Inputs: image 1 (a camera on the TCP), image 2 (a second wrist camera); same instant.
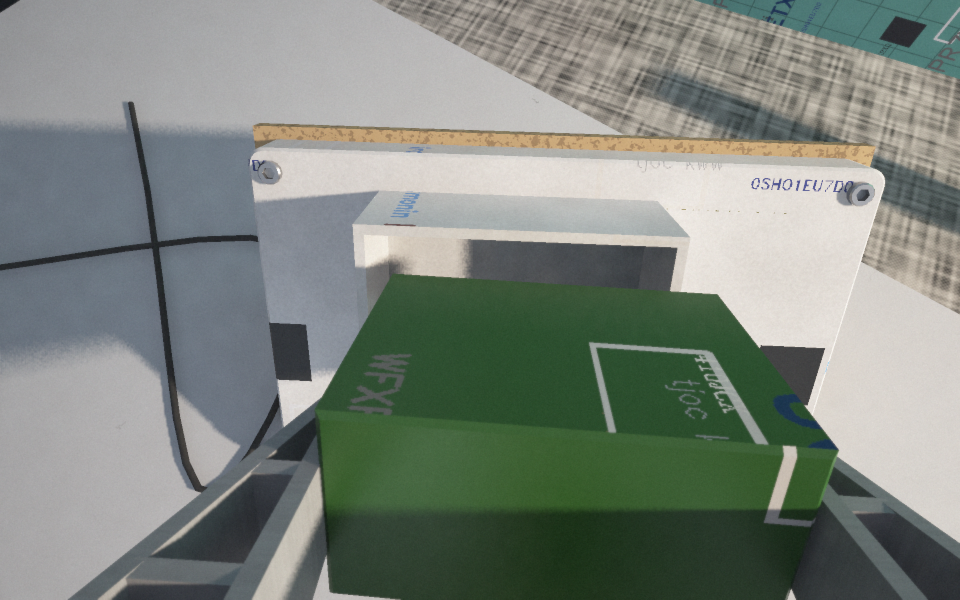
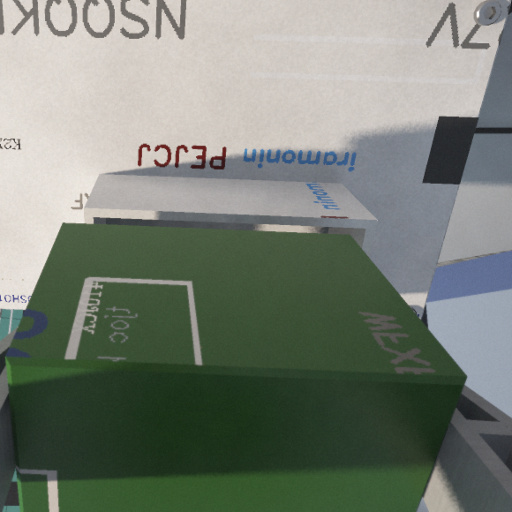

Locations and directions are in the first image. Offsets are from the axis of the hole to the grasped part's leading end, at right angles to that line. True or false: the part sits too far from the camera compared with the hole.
True
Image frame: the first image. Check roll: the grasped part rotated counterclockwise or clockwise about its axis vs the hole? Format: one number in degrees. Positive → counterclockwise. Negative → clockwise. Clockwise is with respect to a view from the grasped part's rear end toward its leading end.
-1
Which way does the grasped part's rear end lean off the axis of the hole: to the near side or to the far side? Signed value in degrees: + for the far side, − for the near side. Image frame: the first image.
-1
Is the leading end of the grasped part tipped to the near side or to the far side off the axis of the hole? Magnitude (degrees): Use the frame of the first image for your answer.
1° to the far side
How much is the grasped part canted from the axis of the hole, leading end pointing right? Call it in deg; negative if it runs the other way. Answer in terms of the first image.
1
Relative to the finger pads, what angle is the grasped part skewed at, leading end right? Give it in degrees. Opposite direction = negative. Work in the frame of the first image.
2
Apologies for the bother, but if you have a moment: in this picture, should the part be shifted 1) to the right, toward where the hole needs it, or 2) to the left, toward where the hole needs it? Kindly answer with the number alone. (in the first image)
2
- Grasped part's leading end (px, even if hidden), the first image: (545, 352)
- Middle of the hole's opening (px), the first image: (514, 313)
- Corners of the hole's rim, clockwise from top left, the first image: (363, 234), (677, 247), (653, 386), (371, 372)
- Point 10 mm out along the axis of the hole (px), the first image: (515, 336)
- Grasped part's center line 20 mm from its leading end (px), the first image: (549, 411)
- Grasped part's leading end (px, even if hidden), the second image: (200, 288)
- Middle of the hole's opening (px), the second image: (222, 284)
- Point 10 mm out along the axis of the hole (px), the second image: (226, 306)
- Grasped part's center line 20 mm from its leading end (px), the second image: (208, 343)
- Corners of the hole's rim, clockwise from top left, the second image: (93, 217), (366, 228), (340, 346), (95, 333)
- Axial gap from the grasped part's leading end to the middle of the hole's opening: 9.2 mm
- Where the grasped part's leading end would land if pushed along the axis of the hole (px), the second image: (198, 269)
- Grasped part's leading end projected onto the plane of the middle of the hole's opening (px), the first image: (542, 330)
